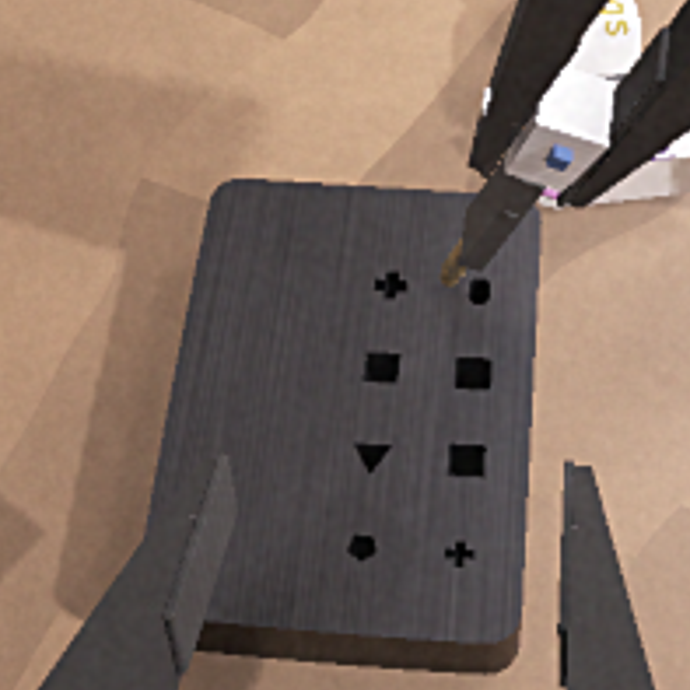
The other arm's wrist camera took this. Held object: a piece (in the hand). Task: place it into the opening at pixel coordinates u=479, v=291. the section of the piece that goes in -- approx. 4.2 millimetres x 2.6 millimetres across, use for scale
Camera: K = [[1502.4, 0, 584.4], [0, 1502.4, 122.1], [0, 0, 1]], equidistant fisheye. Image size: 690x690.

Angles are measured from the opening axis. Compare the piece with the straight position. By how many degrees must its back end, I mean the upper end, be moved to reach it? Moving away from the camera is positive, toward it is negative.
+3°
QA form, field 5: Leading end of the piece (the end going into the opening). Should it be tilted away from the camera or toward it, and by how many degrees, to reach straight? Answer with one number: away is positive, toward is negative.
-3°
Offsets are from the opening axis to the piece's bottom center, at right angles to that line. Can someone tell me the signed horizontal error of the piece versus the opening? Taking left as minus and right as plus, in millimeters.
-5 mm
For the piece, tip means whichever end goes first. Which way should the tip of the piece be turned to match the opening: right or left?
Right
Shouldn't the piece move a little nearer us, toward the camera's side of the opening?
Yes
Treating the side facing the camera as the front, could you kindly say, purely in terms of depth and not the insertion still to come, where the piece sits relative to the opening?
Behind it
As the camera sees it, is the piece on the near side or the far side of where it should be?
the far side
